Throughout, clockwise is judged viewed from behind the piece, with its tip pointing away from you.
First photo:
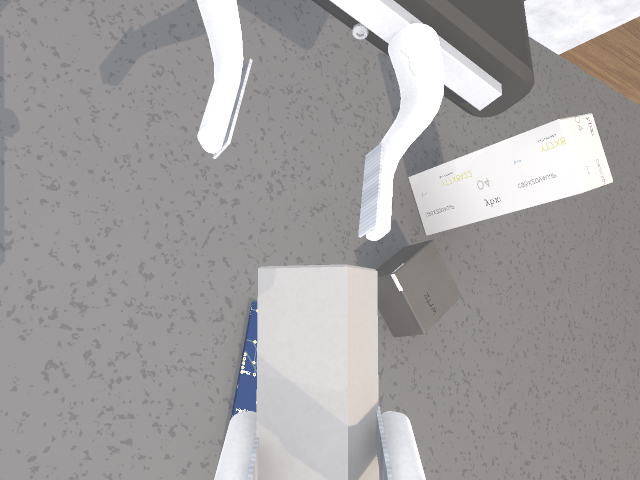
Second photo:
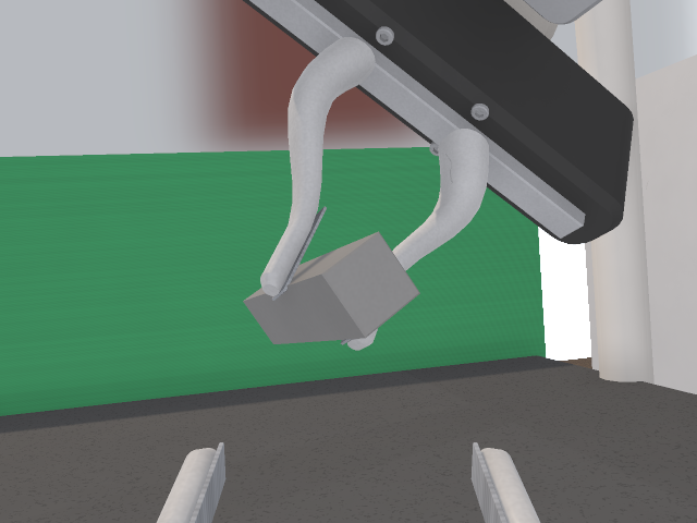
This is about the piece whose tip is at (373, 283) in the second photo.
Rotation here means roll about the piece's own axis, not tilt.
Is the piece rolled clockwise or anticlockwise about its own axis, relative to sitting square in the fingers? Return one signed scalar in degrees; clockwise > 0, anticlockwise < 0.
-23
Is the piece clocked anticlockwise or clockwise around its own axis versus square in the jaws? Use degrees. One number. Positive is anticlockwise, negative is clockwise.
23
